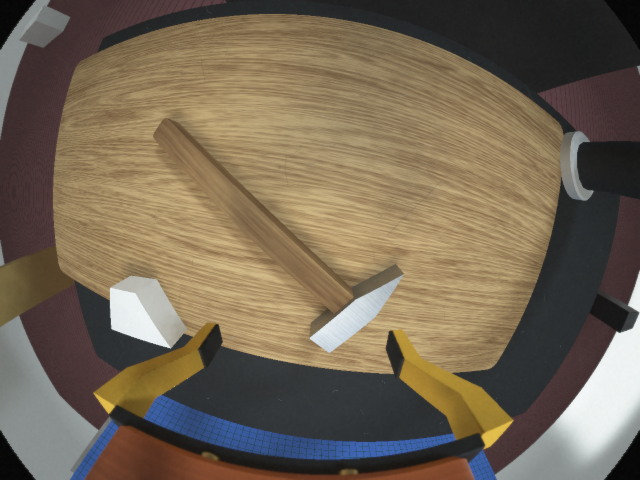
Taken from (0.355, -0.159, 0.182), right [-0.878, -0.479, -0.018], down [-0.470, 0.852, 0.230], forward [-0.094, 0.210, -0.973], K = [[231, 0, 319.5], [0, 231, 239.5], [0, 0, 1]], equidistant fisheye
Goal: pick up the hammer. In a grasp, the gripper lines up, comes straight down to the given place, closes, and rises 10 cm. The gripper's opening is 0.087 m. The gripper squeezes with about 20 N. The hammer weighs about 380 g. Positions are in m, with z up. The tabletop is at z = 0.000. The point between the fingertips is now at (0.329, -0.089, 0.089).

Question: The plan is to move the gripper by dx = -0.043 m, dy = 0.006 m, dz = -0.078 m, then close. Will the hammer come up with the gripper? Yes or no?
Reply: Yes
